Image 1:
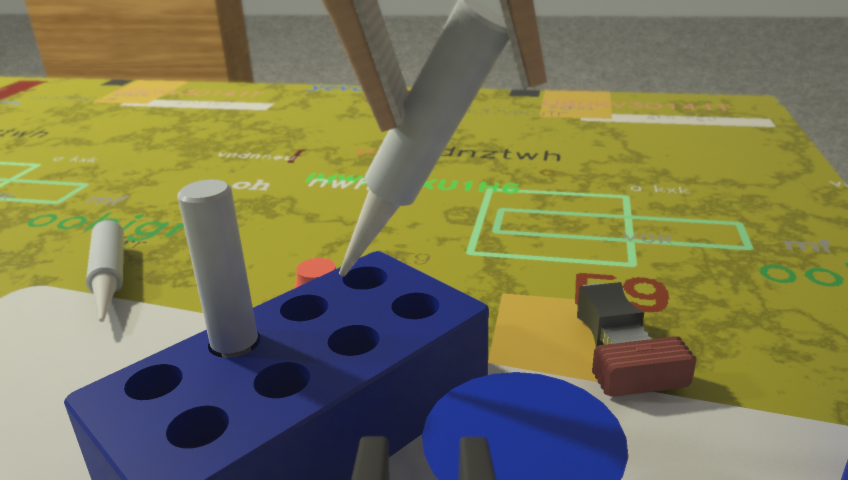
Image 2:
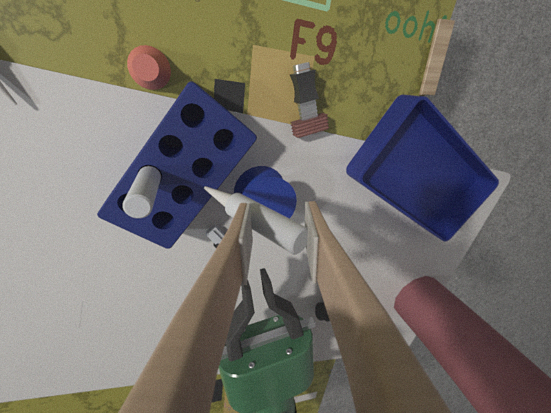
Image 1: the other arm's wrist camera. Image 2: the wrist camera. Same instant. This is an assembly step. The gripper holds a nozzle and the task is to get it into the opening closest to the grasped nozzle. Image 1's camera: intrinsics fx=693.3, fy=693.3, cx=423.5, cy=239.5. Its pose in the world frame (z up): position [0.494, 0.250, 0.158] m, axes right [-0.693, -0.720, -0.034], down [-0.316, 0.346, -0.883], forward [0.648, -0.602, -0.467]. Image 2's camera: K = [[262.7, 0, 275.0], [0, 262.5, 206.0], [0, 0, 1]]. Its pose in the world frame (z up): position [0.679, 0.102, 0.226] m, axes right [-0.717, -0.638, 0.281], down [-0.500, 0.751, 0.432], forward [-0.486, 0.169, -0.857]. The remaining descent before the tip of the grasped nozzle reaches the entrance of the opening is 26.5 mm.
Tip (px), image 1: (342, 274)
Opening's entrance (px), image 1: (353, 339)
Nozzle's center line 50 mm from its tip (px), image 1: (423, 128)
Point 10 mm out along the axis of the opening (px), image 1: (350, 312)
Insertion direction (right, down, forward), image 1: [0.03, 0.88, 0.47]
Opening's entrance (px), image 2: (203, 168)
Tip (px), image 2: (205, 187)
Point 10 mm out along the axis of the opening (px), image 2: (203, 172)
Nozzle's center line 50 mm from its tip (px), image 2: (256, 216)
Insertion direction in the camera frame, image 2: [-0.28, -0.43, 0.86]
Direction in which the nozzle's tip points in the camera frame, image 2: [-0.72, -0.36, 0.60]
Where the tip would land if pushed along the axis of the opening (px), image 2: (203, 174)
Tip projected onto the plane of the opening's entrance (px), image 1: (350, 349)

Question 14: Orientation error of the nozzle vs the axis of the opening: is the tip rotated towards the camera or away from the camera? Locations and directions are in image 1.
Away

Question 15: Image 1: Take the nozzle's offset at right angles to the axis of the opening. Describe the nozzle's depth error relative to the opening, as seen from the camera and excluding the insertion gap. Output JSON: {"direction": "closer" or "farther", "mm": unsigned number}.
{"direction": "closer", "mm": 4.9}

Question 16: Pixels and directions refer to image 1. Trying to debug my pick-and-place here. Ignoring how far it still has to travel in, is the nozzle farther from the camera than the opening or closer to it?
Closer

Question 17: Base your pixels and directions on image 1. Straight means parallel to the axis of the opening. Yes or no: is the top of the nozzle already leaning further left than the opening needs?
no

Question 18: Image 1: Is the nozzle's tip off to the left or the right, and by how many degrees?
The left, 28.0°

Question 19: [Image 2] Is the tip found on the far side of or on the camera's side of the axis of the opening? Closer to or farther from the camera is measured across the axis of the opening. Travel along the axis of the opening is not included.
Far side

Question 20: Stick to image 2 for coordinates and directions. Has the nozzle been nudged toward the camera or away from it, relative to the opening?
Away from it

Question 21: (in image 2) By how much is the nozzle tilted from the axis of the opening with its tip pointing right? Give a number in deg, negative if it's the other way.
-29.5

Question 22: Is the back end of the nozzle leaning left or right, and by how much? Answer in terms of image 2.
Right, 29.5°
